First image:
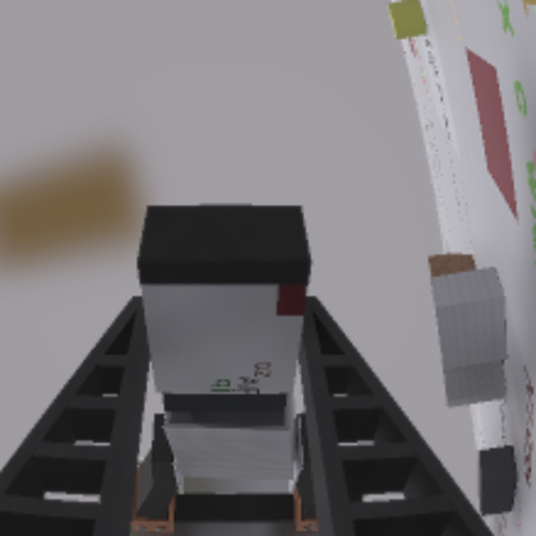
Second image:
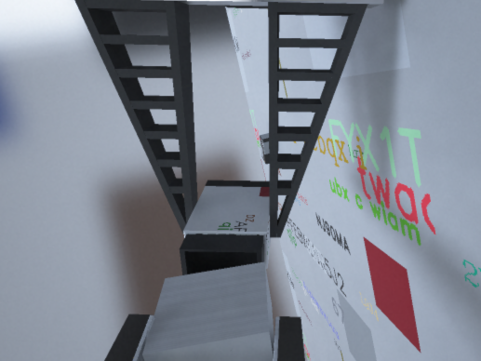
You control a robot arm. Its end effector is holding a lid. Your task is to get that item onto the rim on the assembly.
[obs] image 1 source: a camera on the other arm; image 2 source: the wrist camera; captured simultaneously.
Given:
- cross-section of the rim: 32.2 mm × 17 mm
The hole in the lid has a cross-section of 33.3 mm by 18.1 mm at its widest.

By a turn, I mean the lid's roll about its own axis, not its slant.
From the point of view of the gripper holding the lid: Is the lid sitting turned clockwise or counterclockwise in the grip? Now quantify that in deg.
counterclockwise, 7°
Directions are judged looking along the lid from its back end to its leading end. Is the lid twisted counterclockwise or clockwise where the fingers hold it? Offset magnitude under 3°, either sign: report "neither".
counterclockwise
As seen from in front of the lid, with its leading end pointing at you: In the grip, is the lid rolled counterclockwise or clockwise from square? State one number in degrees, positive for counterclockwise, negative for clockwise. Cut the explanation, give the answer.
-7
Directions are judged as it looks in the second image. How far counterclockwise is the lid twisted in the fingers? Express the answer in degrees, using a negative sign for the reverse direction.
7
